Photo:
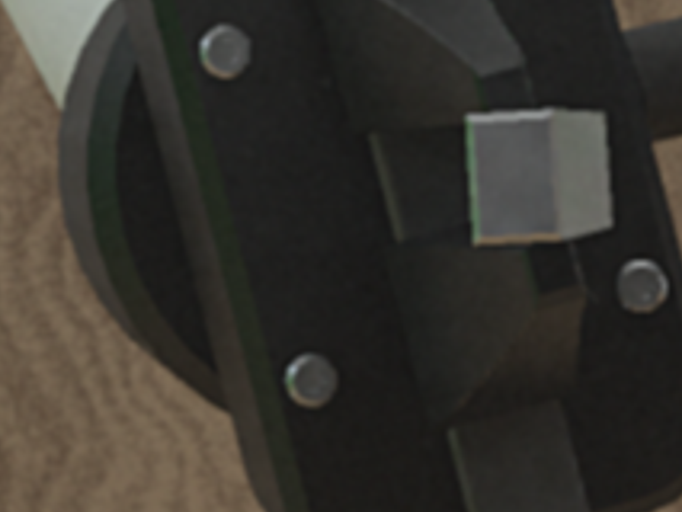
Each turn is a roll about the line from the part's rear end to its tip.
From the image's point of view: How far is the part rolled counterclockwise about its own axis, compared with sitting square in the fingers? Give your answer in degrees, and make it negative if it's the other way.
-10.8
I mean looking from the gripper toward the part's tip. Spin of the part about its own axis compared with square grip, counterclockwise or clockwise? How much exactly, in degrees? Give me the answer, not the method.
counterclockwise, 10.8°
